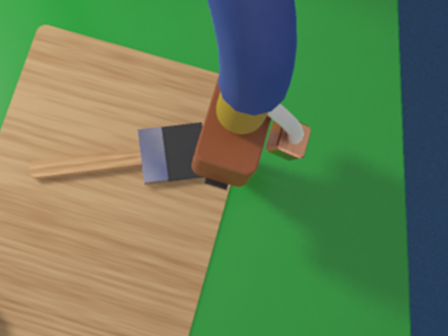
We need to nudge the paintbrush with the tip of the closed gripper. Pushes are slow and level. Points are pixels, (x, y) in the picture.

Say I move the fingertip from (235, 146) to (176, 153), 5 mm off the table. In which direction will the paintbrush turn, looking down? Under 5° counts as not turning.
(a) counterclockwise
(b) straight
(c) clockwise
b
